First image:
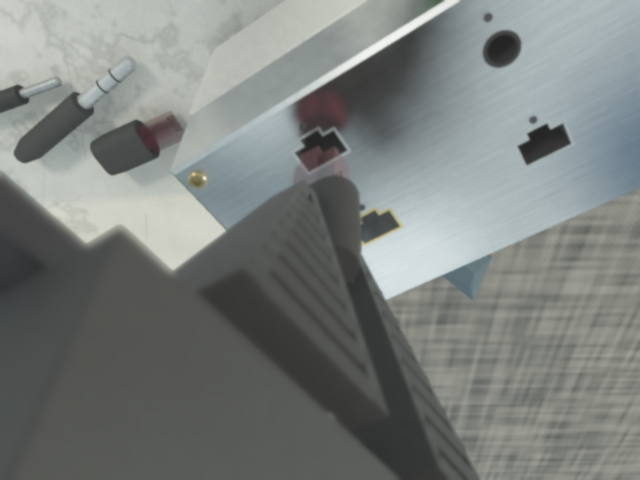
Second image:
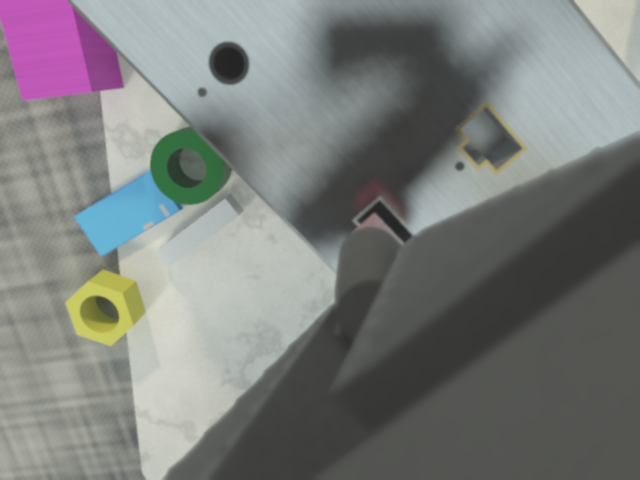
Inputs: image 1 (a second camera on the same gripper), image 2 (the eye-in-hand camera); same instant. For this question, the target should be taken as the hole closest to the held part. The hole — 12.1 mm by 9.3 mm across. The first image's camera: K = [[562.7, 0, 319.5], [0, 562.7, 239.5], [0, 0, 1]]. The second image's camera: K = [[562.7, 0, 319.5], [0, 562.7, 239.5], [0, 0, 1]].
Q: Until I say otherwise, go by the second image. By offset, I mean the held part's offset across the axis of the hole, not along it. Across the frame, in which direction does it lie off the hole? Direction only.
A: left
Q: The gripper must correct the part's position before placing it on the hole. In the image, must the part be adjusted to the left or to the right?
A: To the right
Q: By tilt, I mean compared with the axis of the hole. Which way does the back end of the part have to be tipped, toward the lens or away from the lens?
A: Toward the lens
